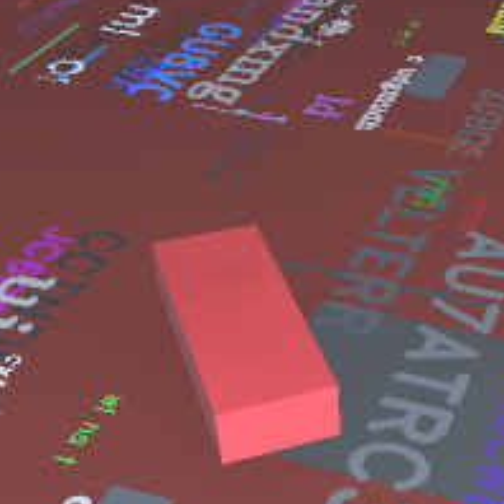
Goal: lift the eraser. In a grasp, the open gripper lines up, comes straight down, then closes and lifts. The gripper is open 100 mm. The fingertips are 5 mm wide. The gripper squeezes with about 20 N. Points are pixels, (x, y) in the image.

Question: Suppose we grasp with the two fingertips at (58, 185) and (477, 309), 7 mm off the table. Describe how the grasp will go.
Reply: A finger catches its edge, and pushes it aside.
